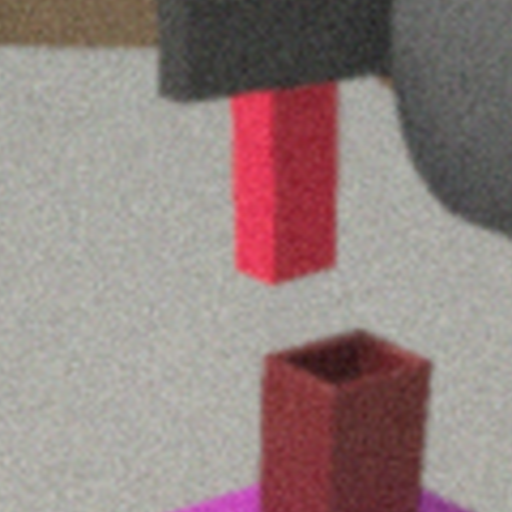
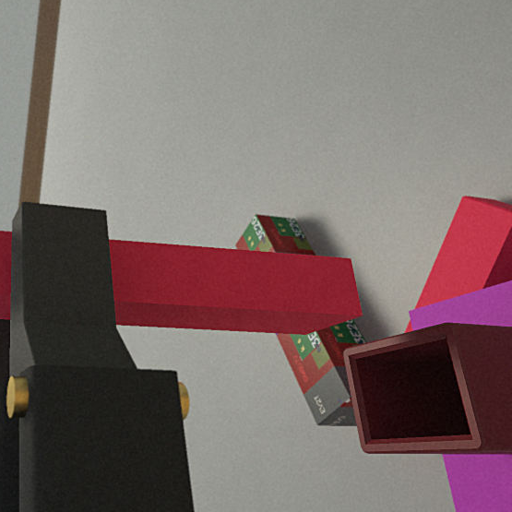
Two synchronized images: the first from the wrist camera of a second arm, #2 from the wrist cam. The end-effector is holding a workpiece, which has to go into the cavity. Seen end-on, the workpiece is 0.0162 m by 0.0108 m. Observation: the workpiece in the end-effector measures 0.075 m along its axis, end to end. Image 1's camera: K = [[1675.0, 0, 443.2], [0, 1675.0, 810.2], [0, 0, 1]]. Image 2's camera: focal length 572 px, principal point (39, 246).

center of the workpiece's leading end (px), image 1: (286, 270)
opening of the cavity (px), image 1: (348, 358)
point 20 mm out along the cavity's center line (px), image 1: (354, 252)
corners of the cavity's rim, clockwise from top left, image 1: (277, 356), (360, 333), (417, 359), (335, 384)
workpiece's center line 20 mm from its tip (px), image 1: (285, 162)
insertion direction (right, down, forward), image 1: [-0.09, 0.80, 0.59]
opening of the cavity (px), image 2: (402, 392)
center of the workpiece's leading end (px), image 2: (329, 298)
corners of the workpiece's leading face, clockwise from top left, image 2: (300, 285), (351, 261), (362, 313), (308, 332)
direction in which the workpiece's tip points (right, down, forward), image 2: [0.98, 0.07, 0.18]
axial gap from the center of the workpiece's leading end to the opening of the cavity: 11.7 mm
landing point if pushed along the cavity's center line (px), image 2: (380, 302)
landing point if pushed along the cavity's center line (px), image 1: (284, 330)
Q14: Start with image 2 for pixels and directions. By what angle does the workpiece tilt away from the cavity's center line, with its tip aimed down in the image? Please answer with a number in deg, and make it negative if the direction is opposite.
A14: 0
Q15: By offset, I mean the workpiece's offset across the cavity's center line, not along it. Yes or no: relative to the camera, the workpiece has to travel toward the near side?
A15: Yes
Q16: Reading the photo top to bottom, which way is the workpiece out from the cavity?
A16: Toward the top
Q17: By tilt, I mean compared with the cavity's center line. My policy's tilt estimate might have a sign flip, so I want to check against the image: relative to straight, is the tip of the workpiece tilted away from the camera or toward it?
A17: The tip is tilted toward the camera.
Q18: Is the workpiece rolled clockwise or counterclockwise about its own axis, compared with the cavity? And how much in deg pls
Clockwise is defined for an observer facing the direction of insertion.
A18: 0°
